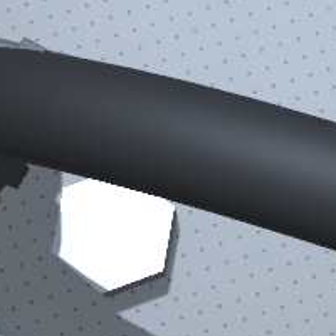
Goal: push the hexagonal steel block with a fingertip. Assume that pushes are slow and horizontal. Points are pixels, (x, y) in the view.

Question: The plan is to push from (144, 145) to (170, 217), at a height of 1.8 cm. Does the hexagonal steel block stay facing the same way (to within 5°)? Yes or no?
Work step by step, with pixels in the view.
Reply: In the view, it goes mostly down.
The center of mass is at (115, 232).
The push's line passes right of the center of mass.
Pushing down, right of the center of mass, turns it clockwise.
Answer: No
